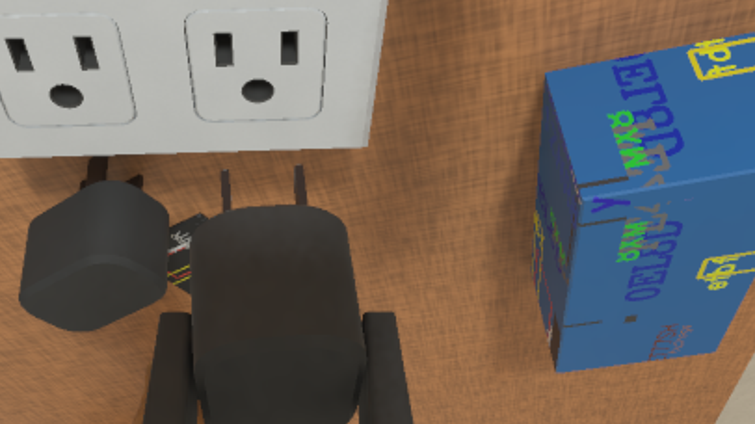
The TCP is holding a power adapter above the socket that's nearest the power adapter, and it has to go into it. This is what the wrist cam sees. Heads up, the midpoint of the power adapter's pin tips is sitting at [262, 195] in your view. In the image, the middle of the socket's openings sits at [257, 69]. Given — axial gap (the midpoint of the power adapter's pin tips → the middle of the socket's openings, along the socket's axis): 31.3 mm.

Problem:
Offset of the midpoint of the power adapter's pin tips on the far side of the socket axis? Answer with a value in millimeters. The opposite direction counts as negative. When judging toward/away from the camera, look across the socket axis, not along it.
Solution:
+0.7
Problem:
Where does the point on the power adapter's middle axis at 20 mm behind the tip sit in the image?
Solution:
[271, 290]
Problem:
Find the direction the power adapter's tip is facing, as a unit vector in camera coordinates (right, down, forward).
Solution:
[-0.09, -0.86, 0.50]
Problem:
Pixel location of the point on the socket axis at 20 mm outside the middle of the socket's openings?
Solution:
[260, 145]
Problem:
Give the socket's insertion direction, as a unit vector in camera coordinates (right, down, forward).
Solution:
[-0.05, -0.86, 0.51]
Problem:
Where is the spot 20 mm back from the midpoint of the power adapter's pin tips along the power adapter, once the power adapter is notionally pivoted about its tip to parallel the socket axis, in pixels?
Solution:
[266, 290]
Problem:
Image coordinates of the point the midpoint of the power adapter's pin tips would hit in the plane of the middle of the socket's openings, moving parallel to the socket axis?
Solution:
[257, 71]
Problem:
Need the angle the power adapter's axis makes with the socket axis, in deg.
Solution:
2.4°
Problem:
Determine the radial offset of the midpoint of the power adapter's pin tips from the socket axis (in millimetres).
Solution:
0.7 mm
